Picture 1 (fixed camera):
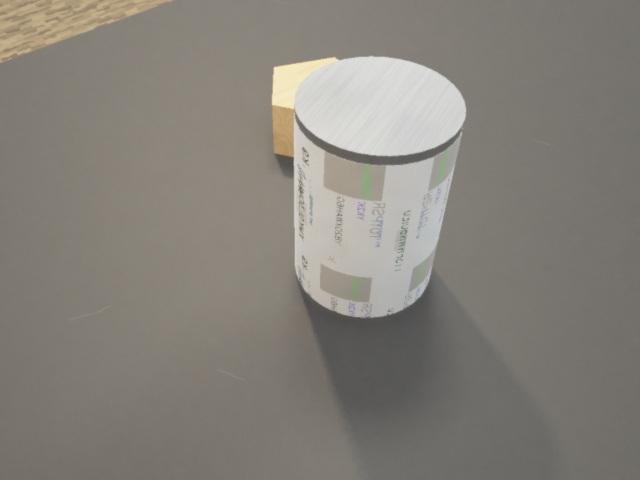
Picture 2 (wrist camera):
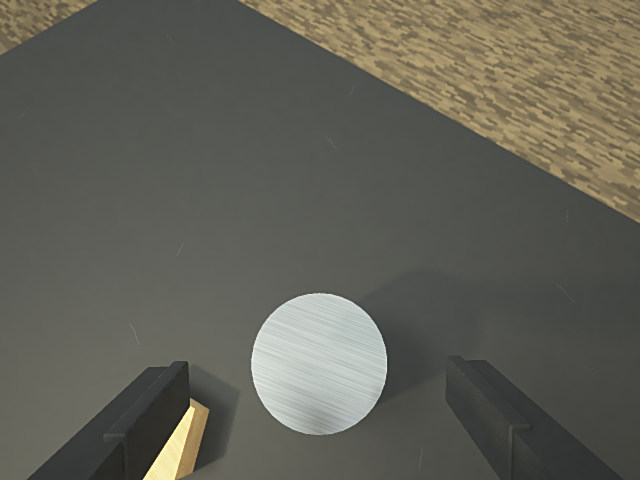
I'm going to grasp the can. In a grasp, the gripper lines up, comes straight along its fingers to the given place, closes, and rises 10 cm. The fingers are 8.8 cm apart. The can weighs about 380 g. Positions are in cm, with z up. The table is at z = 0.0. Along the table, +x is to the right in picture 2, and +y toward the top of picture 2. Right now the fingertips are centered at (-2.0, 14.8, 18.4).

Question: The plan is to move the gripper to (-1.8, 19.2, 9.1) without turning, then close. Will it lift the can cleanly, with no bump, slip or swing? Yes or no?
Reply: Yes

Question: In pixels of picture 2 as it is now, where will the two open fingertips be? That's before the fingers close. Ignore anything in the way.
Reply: (250, 320) and (391, 318)

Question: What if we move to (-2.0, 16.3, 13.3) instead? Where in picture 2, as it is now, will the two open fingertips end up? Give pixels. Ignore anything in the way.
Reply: (227, 358) and (408, 354)

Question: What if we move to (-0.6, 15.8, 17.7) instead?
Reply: (236, 357) and (472, 353)

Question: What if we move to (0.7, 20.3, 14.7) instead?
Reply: (284, 271) and (459, 268)

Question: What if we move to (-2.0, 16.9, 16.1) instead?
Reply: (214, 335) and (421, 331)

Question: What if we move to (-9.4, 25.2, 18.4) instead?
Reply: (64, 144) and (253, 141)

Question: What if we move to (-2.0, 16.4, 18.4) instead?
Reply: (194, 337) and (436, 332)
